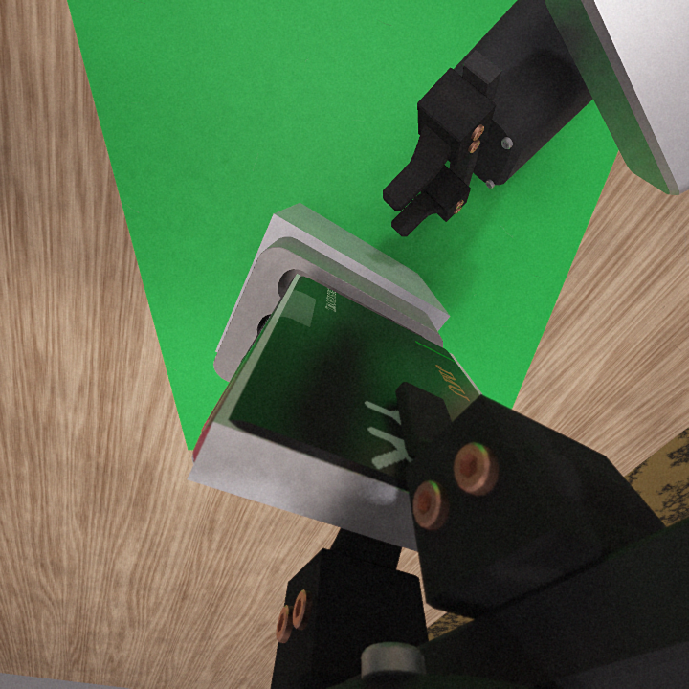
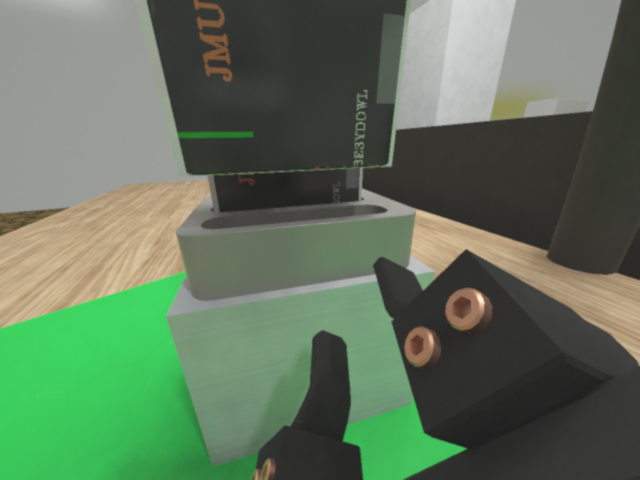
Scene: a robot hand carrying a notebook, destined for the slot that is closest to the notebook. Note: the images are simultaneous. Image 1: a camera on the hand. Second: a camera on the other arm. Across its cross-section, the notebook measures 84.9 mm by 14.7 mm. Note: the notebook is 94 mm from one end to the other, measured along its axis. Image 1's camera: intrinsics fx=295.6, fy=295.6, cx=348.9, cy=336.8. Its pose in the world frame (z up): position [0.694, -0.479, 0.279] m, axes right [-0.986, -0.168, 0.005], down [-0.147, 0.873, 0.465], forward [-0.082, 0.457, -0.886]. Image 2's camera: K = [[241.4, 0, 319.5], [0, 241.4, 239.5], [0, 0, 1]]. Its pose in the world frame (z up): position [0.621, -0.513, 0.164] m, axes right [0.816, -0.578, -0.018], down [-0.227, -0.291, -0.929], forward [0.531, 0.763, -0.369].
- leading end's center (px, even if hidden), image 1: (372, 327)
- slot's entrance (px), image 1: (355, 319)
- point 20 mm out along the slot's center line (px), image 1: (356, 336)
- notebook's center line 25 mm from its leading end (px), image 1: (379, 352)
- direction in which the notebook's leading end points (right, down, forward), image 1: [-0.04, -0.42, 0.91]
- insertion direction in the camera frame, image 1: [0.00, -0.46, 0.89]
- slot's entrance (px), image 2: (301, 215)
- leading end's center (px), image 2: (295, 168)
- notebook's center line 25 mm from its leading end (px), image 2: (292, 99)
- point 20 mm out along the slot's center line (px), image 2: (299, 172)
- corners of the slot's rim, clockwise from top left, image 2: (205, 218), (375, 203), (393, 212), (197, 231)
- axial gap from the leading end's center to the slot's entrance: 22.7 mm
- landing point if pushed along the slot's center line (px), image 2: (297, 220)
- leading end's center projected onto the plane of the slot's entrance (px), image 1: (369, 309)
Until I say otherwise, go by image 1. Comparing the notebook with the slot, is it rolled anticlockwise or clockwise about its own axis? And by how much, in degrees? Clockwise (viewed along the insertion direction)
anticlockwise, 0.9 deg
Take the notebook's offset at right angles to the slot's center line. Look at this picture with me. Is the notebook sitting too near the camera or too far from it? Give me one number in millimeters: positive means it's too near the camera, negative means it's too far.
+5.1 mm
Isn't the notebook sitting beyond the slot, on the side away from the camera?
No
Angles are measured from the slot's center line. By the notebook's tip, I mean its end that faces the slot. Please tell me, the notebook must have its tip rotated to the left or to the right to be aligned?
To the right.
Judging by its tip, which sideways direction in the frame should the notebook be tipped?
Right
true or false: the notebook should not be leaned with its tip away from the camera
true
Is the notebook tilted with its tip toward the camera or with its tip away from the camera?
It's tilted 2.8° with its tip away from the camera.
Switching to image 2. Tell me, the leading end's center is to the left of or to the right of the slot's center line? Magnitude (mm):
left, 1.6 mm
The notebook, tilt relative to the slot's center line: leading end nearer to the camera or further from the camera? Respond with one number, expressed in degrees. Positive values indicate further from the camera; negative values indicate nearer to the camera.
3.5
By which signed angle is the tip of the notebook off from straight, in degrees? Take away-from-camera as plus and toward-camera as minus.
+3.5°
